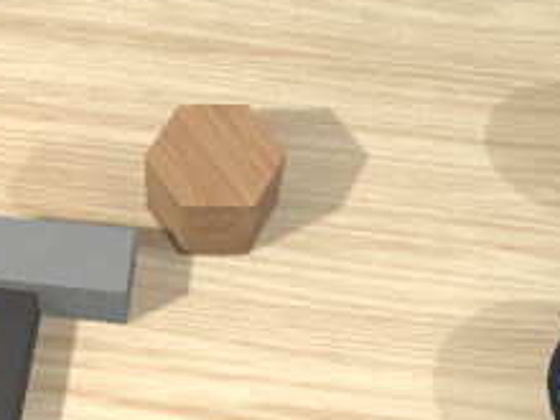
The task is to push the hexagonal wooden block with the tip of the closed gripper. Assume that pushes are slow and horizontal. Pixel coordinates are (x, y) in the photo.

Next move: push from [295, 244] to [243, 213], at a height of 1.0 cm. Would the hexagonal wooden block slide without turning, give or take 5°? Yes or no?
Yes

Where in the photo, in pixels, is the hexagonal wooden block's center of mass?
[213, 180]

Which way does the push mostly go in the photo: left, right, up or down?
left
